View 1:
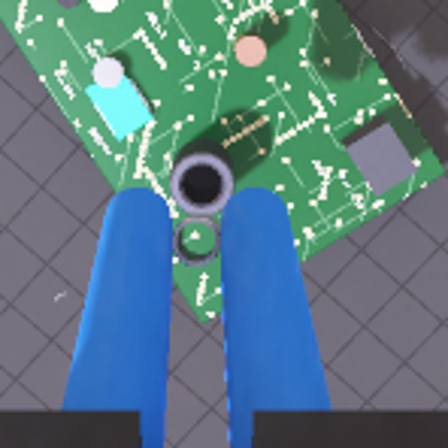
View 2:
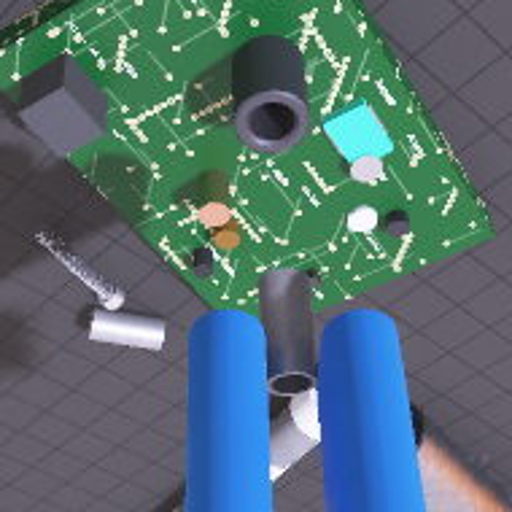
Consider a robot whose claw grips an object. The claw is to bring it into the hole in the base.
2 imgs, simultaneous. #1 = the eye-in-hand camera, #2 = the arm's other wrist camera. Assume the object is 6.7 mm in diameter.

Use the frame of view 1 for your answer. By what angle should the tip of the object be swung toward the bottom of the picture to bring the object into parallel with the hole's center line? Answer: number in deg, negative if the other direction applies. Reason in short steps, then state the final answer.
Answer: Tip at (200, 235)
10 mm back along its center line: (197, 239)
If it were straight, that would be at (199, 254)
The difference has a component of 14.0 px toward the top of the picture
At about 7.15 px/mm, that's 14.0 / 7.15 = 2.0 mm
Its tail end leans asin(2.0 / 10) = 12° that way, so its tip points toward the bottom of the picture
Answer: -12
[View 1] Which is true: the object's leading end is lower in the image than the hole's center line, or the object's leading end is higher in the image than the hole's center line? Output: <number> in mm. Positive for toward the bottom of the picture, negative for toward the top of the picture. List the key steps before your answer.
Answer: Tip at (200, 235), hole at (202, 185)
Gap along the axis ≈ 32.1 mm
Pushed straight in, it lands at (202, 188)
Its miss has a component of 3.5 px toward the bottom of the picture
Scale that way ≈ 5.74 px/mm
Offset = 3.5 / 5.74 = 0.6 mm
Answer: 0.6
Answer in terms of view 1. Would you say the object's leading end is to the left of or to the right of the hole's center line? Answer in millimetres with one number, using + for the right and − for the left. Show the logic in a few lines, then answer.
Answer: Tip at (200, 235), hole at (202, 185)
Gap along the axis ≈ 32.1 mm
Pushed straight in, it lands at (202, 188)
Its miss has a component of 0.3 px to the right
Scale that way ≈ 5.84 px/mm
Offset = 0.3 / 5.84 = 0.1 mm
Answer: 0.1
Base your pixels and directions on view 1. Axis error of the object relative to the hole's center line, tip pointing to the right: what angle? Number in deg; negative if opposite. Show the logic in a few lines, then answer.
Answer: Tip at (200, 235)
10 mm back along its center line: (197, 239)
If it were straight, that would be at (199, 254)
The difference has a component of 2.1 px to the left
At about 7.31 px/mm, that's 2.1 / 7.31 = 0.3 mm
Its tail end leans asin(0.3 / 10) = 2° that way, so its tip points to the right
Answer: 2
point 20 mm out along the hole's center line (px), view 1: (200, 212)
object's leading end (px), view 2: (283, 282)
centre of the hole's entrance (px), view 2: (272, 124)
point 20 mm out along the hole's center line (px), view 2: (278, 219)
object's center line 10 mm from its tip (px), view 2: (289, 351)
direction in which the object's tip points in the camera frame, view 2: [-0.04, -0.90, 0.43]
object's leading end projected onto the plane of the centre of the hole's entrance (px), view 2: (271, 121)
